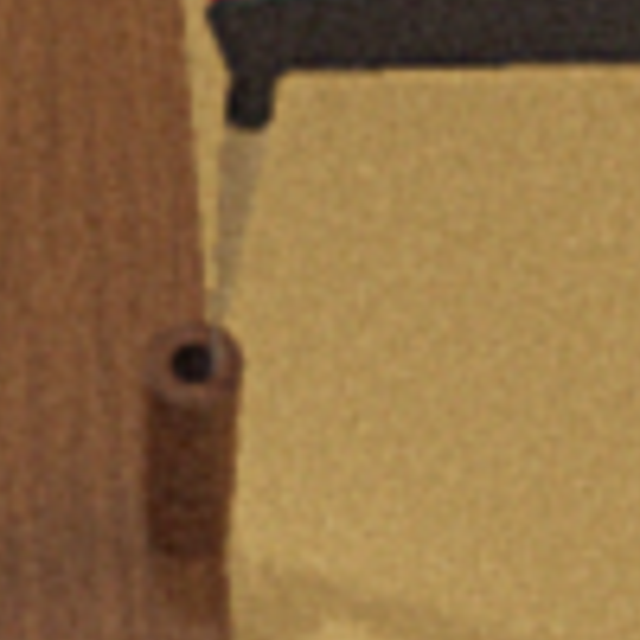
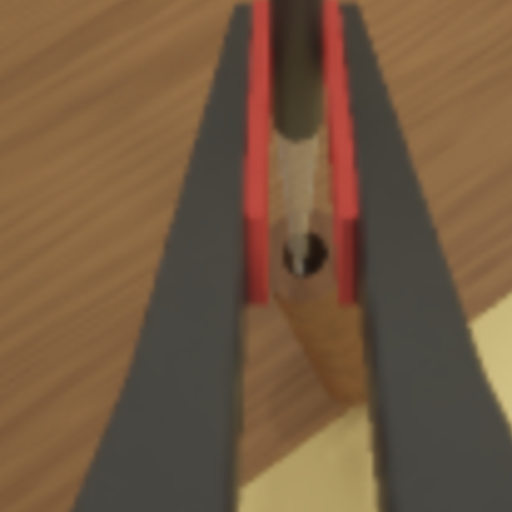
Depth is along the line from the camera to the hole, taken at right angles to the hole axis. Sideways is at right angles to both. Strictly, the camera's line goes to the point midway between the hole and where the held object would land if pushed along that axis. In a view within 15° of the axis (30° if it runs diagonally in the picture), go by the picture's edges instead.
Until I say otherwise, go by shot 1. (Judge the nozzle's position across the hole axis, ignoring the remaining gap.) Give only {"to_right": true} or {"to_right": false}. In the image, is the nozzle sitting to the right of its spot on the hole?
{"to_right": true}
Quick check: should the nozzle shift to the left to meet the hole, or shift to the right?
It should shift to the left.
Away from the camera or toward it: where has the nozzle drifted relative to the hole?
Toward it
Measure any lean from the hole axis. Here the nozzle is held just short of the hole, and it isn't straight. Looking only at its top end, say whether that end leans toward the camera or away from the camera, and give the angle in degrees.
Away from the camera, 10.4°
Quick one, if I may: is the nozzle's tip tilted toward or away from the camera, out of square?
Toward
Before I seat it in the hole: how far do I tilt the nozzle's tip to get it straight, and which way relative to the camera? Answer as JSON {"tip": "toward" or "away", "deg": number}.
{"tip": "away", "deg": 10.4}
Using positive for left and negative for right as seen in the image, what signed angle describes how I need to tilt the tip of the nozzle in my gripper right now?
-3.8°
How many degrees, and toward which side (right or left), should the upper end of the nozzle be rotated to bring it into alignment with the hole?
3.8° to the left
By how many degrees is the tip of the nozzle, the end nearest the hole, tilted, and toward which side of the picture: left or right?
3.8° to the left
